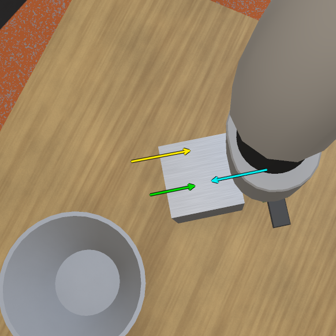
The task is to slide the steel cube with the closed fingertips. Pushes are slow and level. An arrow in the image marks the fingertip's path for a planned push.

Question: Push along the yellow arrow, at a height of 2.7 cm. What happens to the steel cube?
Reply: It slides, and turns clockwise by about 20° (seen from above).
